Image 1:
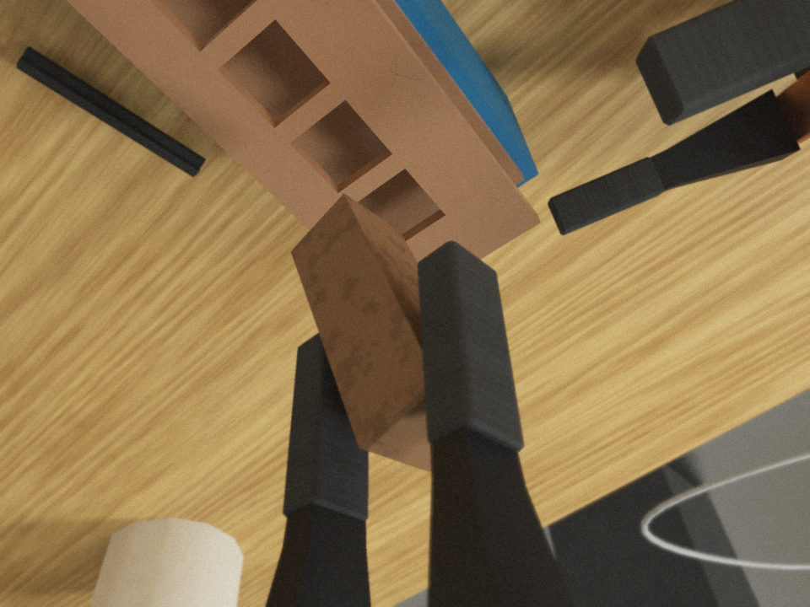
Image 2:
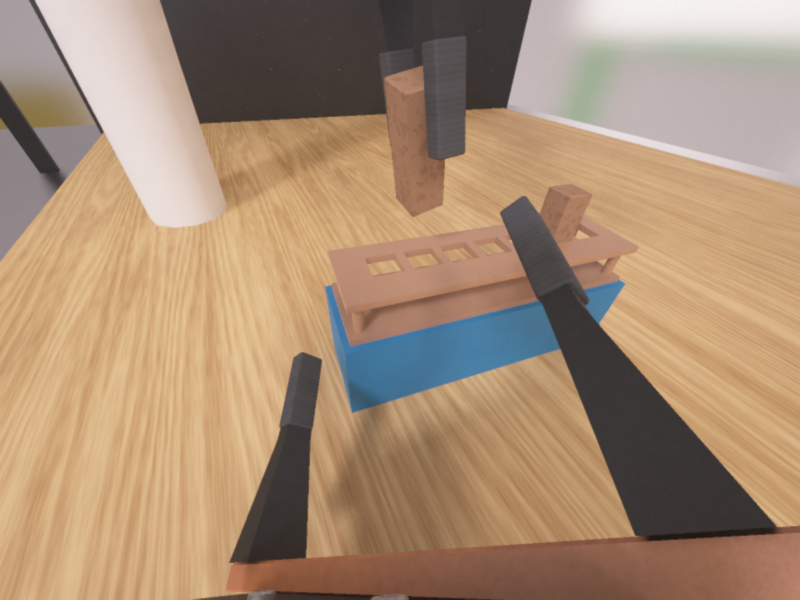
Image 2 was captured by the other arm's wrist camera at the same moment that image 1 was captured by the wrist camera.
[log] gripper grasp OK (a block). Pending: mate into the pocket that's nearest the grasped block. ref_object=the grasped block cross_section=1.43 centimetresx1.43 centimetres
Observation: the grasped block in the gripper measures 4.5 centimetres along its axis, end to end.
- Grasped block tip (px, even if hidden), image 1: (345, 239)
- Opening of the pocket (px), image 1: (341, 148)
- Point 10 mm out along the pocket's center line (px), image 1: (340, 172)
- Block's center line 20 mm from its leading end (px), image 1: (378, 310)
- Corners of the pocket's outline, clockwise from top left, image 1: (289, 143), (345, 99), (392, 154), (337, 193)
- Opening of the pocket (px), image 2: (423, 257)
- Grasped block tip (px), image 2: (419, 202)
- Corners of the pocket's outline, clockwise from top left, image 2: (402, 252), (430, 247), (444, 263), (414, 269)
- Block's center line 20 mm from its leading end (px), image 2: (417, 157)
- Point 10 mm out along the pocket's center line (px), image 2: (425, 239)
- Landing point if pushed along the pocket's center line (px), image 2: (414, 257)
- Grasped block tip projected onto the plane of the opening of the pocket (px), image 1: (348, 165)
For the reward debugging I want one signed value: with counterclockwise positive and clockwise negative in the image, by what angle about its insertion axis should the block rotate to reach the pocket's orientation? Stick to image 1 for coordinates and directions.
-7°
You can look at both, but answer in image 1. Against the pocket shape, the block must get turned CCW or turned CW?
CW
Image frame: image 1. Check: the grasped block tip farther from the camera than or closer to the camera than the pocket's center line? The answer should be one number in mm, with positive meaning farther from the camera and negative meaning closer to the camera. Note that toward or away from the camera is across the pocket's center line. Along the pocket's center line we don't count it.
+3.8
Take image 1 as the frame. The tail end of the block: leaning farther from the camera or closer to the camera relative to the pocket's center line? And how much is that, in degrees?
1° farther
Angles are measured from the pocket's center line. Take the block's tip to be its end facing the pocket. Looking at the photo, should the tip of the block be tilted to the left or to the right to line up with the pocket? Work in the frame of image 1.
To the right.
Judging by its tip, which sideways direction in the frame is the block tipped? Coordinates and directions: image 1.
Left
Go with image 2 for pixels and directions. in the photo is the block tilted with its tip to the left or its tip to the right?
right
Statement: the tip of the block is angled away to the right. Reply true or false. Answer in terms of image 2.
true
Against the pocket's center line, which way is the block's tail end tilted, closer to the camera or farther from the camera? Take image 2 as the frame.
Closer
